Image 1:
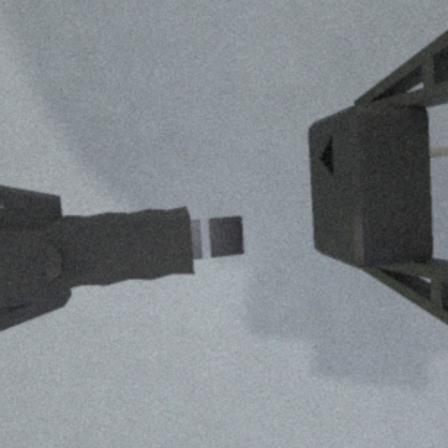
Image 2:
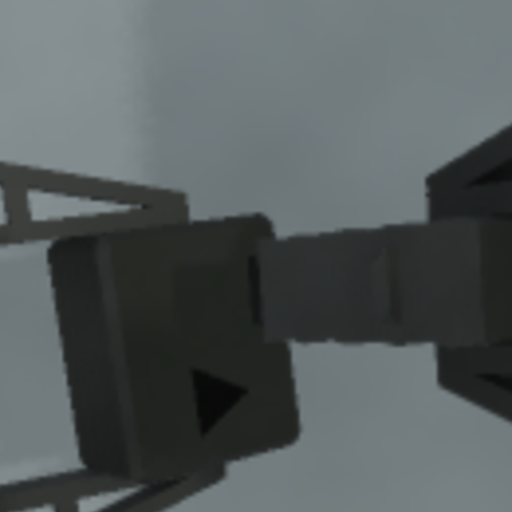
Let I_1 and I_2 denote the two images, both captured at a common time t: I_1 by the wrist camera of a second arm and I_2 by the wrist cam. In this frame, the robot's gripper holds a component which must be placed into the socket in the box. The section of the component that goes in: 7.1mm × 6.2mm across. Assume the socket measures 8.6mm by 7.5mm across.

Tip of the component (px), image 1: [241, 232]
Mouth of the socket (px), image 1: [328, 156]
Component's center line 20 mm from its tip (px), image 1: [124, 244]
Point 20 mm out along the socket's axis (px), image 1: [229, 160]
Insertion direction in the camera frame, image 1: [0.94, -0.07, 0.32]
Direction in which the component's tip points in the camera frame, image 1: [0.95, -0.08, 0.32]
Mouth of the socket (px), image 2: [214, 398]
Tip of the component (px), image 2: [265, 288]
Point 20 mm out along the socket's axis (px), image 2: [306, 410]
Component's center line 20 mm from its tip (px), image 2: [383, 283]
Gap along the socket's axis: 19 mm
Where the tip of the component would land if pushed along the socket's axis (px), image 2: [180, 291]
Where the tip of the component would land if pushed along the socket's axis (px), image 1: [336, 224]

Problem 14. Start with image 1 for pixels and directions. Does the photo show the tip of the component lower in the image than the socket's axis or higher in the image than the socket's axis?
Lower

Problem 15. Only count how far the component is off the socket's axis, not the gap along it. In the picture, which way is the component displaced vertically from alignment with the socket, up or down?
Down

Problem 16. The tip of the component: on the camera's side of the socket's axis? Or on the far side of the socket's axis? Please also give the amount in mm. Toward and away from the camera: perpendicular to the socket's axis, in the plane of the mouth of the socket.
2 mm to the camera's side

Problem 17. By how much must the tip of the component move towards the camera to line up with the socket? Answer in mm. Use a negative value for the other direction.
-2

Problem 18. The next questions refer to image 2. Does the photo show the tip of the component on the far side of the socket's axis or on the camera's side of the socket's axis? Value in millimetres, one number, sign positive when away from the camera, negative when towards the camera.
-5

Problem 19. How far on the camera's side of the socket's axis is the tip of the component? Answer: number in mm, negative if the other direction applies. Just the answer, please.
5
